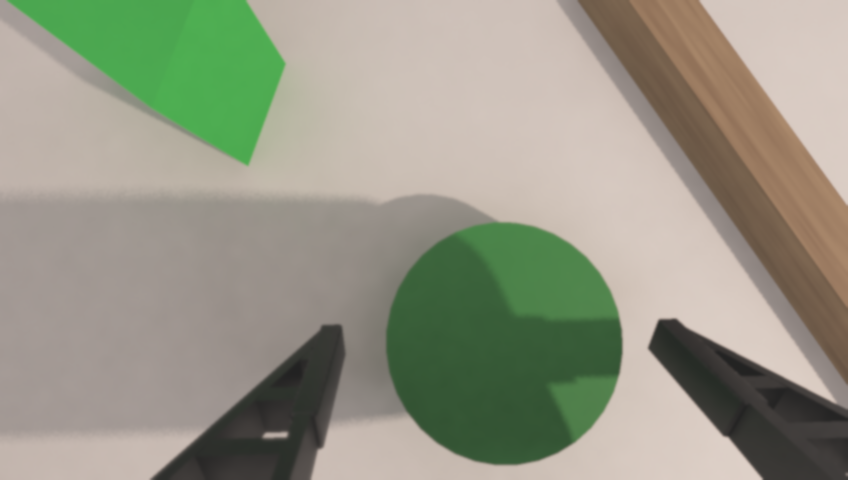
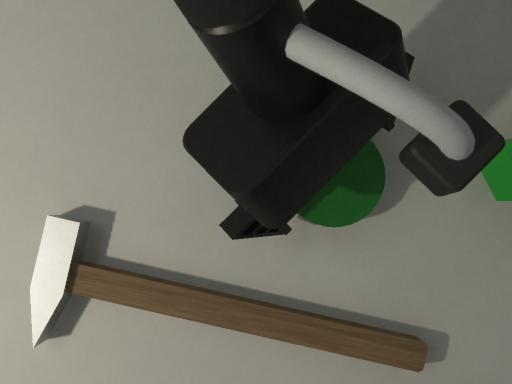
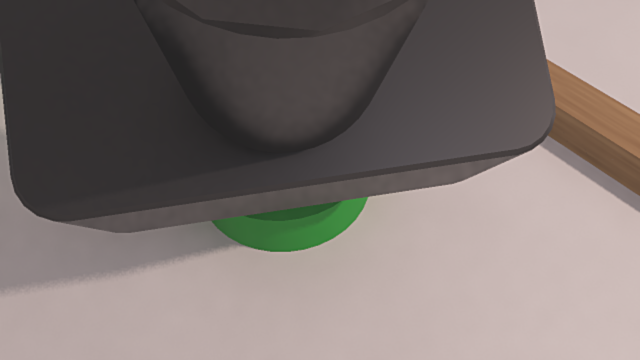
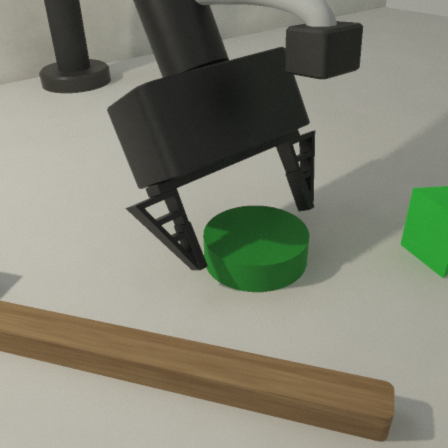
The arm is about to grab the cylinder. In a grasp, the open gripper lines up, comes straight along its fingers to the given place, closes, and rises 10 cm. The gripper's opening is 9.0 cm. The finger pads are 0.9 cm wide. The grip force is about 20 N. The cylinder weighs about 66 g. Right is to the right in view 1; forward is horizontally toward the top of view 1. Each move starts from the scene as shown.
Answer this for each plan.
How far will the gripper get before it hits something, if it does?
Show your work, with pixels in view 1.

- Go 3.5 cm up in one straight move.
Path of the gripper's tip: [500, 336] to [545, 373]
Height above the table: 1.8 cm to 5.2 cm
Nothing is in the way.
Answer: All the way

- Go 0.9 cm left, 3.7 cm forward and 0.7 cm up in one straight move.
Path of the gripper's tip: [500, 336] to [473, 205]
Height above the table: 1.8 cm to 2.5 cm
Nothing is in the way.
Answer: All the way
